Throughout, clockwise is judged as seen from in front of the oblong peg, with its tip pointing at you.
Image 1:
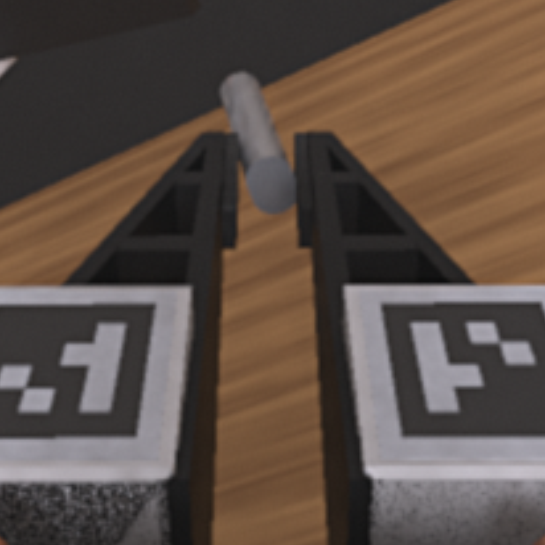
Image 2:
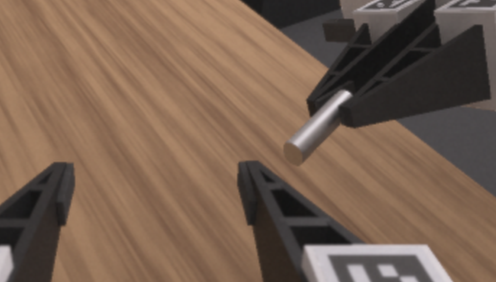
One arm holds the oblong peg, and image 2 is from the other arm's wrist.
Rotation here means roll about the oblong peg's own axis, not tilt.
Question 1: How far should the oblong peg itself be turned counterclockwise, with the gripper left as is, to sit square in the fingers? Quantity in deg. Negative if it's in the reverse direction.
18.5
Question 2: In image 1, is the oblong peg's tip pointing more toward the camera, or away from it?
away
